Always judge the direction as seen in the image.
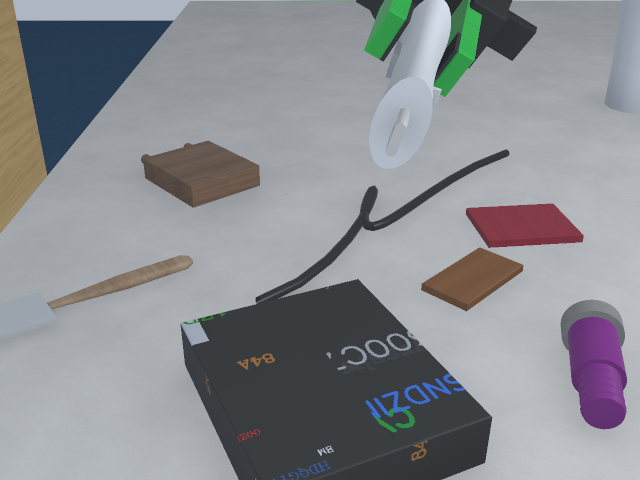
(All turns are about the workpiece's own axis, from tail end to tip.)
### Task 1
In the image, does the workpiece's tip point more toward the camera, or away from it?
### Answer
toward
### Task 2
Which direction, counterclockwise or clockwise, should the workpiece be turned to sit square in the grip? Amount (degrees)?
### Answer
12.8 deg clockwise
